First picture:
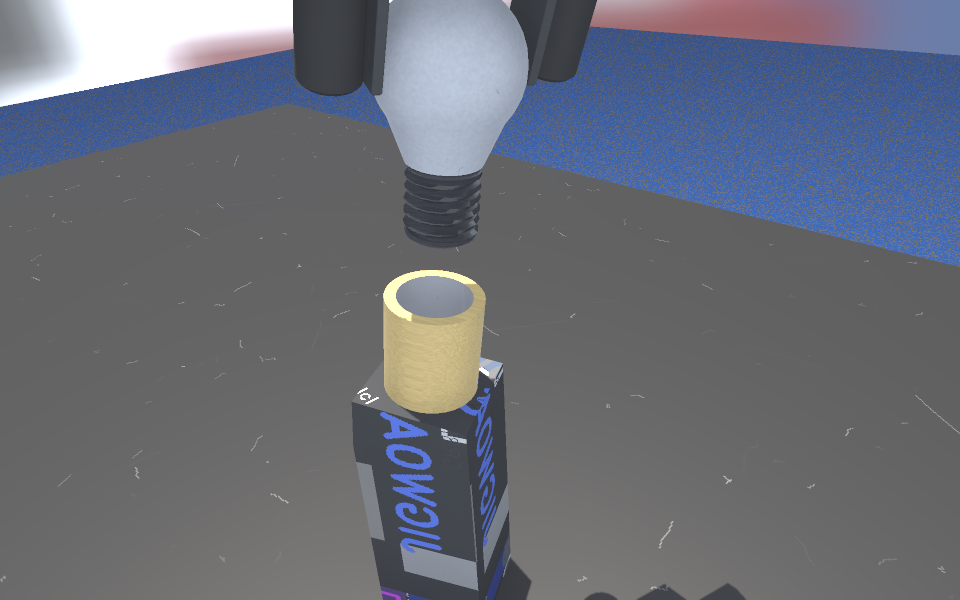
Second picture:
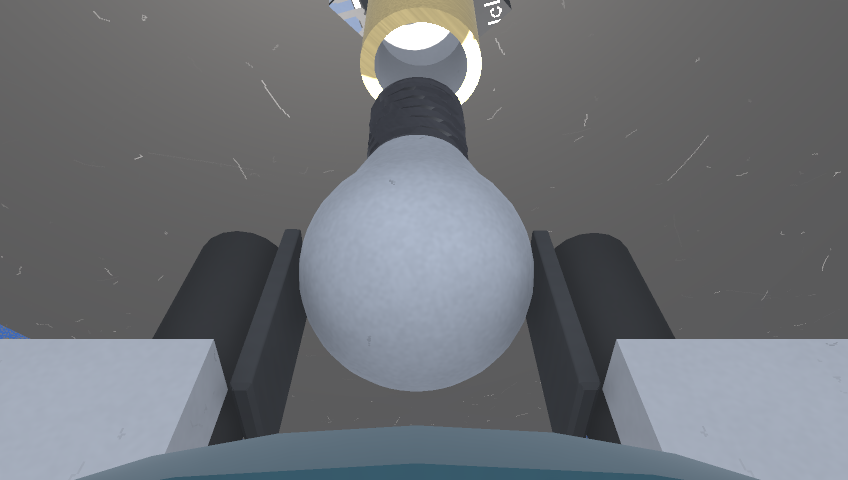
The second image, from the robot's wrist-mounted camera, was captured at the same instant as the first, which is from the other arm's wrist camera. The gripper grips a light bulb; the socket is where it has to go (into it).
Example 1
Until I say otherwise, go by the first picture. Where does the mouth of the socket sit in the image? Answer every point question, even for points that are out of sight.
(435, 295)

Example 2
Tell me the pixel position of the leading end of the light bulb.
(440, 232)

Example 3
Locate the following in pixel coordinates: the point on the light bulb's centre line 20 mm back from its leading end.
(444, 146)

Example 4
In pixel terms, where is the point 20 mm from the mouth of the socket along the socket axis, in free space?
(438, 220)

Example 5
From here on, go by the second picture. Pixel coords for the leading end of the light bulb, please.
(417, 116)

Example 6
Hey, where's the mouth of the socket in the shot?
(420, 67)

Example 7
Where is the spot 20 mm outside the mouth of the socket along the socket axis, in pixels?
(421, 127)

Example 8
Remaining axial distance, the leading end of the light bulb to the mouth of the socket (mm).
16.9 mm

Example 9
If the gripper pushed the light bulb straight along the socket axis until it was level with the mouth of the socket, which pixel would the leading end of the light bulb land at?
(417, 67)

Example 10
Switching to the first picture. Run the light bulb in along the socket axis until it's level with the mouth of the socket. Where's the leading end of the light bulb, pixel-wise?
(437, 295)

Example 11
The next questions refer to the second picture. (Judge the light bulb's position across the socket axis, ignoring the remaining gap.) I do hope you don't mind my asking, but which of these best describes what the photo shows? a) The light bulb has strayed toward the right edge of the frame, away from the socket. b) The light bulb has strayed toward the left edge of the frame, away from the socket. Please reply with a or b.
b

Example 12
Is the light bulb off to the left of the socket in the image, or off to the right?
It's off to the left.

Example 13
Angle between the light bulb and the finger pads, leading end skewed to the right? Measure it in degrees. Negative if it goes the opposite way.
0
